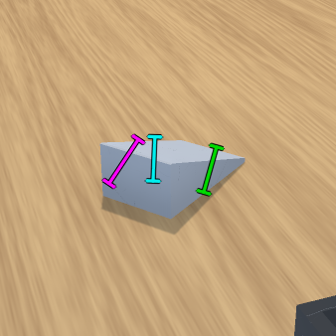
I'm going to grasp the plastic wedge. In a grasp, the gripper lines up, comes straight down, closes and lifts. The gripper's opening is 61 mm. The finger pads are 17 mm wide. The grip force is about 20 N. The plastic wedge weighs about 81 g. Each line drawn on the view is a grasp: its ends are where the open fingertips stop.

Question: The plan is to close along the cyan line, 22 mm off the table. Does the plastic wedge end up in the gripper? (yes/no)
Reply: no
